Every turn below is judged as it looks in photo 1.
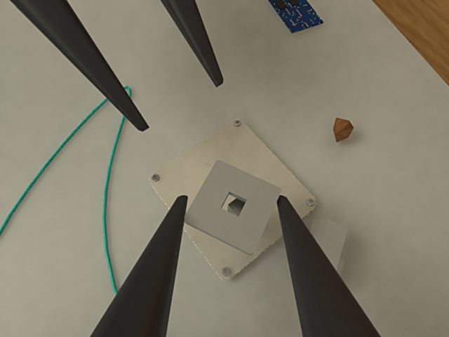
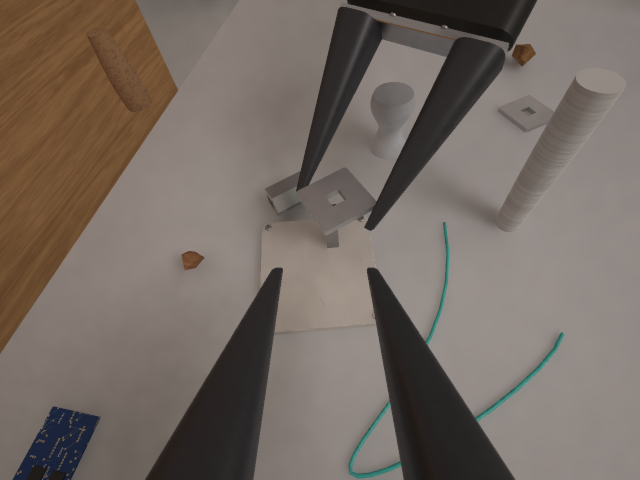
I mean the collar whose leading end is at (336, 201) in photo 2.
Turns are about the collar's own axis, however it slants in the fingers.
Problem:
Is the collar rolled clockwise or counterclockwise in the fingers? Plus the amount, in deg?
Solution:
26.0 degrees clockwise

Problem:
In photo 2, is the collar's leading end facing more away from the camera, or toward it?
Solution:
away

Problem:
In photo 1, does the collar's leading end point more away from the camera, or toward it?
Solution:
away
